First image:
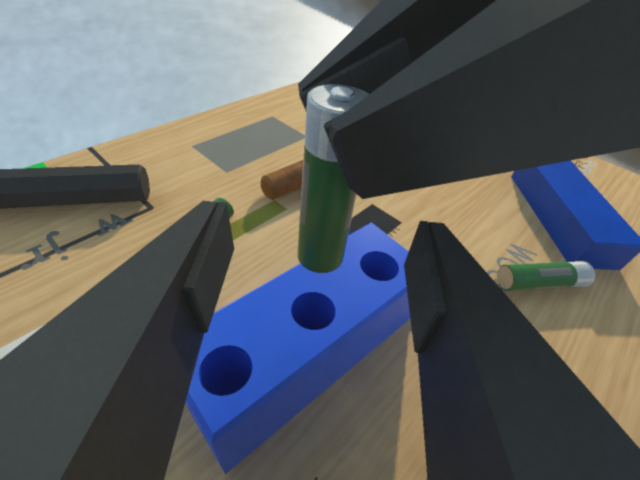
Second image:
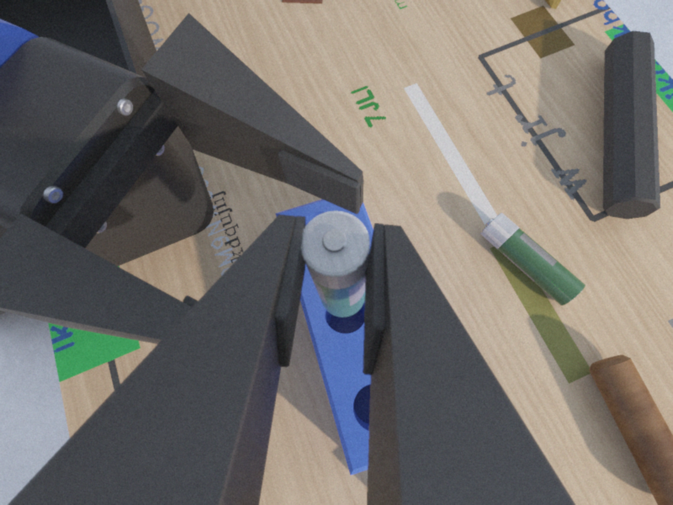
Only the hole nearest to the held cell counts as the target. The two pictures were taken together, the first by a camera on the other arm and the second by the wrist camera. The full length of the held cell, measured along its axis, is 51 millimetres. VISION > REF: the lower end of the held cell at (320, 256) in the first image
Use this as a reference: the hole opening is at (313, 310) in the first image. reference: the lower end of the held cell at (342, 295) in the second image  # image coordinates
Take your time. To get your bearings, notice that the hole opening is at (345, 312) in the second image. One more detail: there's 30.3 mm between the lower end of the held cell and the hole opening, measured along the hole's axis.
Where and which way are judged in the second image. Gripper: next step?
It's lined up and straight, so guide it straight in.

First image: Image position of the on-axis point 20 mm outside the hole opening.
(318, 276)

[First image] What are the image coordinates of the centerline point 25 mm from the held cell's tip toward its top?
(328, 192)

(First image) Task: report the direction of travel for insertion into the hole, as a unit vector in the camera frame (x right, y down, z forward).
[-0.09, 0.70, 0.71]

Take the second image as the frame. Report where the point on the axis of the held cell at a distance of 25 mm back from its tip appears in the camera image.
(339, 274)

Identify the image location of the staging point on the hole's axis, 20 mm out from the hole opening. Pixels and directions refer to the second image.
(343, 302)

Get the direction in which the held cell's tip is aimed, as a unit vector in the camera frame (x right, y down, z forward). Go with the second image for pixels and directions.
[0.05, 0.31, 0.95]

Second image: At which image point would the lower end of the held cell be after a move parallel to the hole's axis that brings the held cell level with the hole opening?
(345, 311)

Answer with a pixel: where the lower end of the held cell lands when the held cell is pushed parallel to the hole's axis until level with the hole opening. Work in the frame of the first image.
(313, 310)
